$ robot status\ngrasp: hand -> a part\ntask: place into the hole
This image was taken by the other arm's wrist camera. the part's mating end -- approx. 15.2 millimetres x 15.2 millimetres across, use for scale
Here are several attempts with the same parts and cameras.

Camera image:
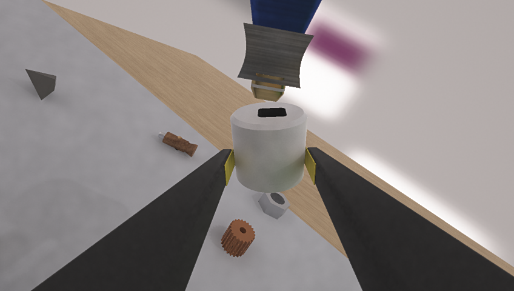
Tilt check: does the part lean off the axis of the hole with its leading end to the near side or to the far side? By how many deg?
2.0° to the far side
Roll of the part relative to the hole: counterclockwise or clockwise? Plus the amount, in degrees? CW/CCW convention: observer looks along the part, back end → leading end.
1.0° clockwise
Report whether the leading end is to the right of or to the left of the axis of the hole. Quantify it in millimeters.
2.9 mm left
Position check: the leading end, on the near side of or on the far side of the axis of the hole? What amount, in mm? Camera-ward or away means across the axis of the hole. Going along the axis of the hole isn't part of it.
13.4 mm to the near side
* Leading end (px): (265, 96)
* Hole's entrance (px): (271, 112)

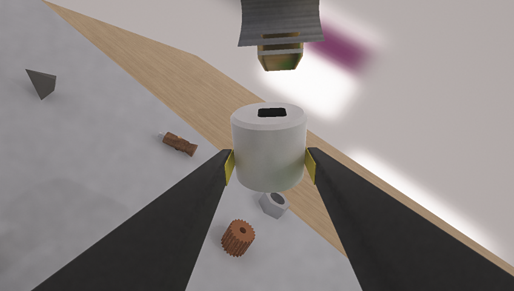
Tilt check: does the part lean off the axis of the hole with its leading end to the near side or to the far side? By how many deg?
0.0°
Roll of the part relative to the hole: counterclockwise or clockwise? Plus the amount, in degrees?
0.6° clockwise
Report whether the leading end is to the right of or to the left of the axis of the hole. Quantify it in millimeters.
3.6 mm right
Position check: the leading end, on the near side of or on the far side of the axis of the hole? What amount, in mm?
32.0 mm to the near side
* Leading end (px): (279, 68)
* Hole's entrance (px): (271, 112)

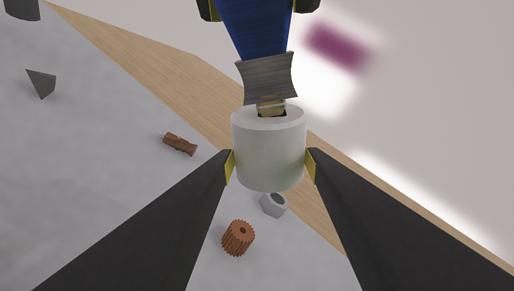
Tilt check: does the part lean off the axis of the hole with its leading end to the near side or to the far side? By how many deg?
1.0° to the near side
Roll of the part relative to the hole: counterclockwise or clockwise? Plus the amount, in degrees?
0.4° counterclockwise
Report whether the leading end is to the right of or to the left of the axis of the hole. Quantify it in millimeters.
0.2 mm right
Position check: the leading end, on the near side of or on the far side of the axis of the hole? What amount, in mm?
4.0 mm to the near side
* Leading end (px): (272, 112)
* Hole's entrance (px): (271, 112)

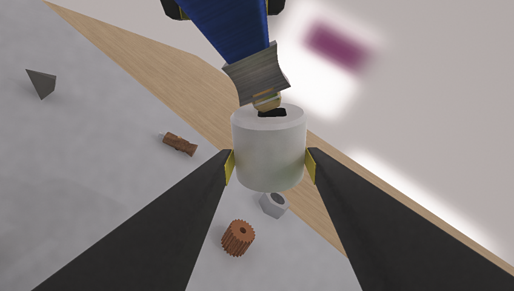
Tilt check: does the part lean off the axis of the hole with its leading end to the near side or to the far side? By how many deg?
5.1° to the far side
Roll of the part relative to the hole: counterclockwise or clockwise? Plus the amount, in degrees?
0.0°
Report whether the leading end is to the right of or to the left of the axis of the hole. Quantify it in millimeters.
0.8 mm left
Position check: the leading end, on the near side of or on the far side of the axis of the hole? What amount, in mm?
1.4 mm to the near side
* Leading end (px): (270, 106)
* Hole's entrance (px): (271, 112)

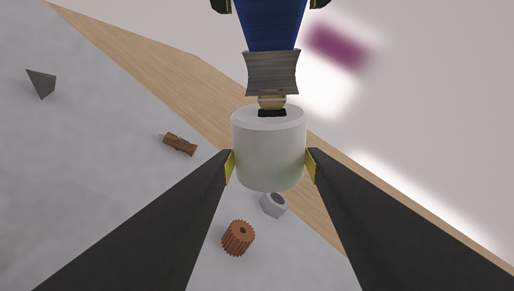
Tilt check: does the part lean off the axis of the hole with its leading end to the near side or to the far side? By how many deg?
0.0°
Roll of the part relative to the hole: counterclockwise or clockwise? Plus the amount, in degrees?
0.0°
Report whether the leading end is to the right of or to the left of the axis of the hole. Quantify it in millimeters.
0.0 mm
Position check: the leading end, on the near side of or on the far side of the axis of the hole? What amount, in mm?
0.0 mm
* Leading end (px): (271, 106)
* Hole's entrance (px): (271, 112)

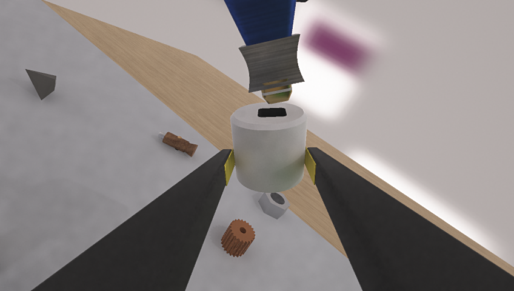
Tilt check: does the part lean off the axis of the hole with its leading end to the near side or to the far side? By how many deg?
1.4° to the far side
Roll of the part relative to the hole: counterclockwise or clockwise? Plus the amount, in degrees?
0.0°
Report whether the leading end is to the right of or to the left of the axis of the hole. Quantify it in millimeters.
3.4 mm right
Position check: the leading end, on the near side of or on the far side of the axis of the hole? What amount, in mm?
2.5 mm to the near side
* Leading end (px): (278, 99)
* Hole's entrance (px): (271, 112)

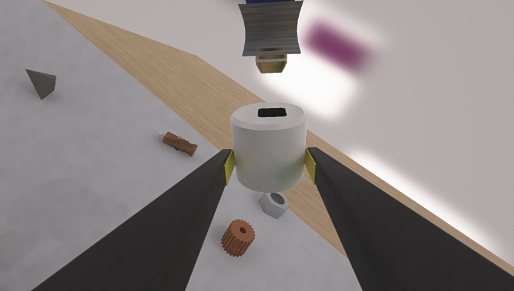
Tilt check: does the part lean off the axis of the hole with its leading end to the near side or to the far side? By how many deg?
0.0°
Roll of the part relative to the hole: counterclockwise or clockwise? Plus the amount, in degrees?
0.0°
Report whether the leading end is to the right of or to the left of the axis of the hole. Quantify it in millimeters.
0.0 mm
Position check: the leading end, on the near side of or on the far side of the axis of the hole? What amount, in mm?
0.1 mm to the near side
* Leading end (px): (271, 71)
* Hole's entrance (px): (271, 112)

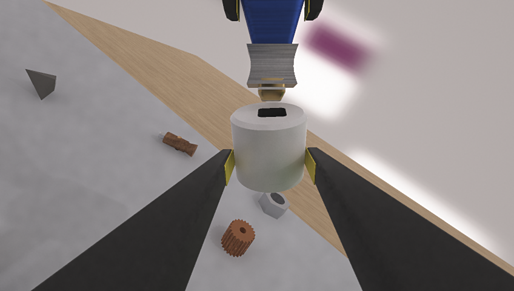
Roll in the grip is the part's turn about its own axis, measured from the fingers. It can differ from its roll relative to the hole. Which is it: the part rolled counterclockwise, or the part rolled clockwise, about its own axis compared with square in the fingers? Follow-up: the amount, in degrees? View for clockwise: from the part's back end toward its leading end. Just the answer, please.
0.0°
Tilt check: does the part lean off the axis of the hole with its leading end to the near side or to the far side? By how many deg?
20.0° to the near side
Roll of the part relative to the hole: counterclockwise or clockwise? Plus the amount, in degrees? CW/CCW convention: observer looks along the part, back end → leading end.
1.5° counterclockwise
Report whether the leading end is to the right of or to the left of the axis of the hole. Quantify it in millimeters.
0.3 mm left
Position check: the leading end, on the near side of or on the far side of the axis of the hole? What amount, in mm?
6.7 mm to the far side
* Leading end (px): (271, 100)
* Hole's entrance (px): (271, 112)
